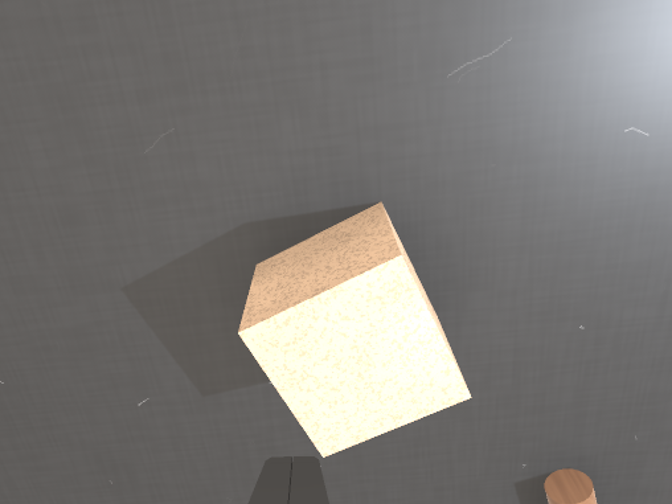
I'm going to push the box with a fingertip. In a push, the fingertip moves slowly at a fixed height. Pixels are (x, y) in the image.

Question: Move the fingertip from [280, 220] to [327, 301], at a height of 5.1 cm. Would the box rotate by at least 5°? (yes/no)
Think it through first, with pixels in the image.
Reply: In the image, it goes mostly down.
The center of mass is at [353, 324]. Projected to the push's height, it's at [356, 347].
The push's line passes through the center of mass.
Pushing down, through the center of mass, slides it with almost no turn.
Answer: no
